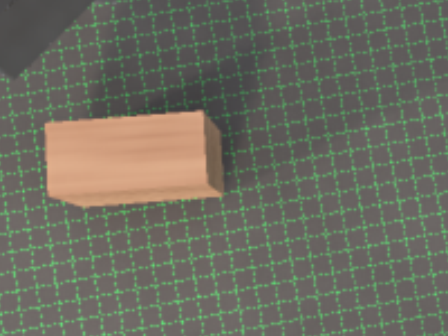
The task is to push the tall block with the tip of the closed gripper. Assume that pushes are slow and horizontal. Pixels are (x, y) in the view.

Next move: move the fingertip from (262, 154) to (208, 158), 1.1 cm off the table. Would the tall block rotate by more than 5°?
No
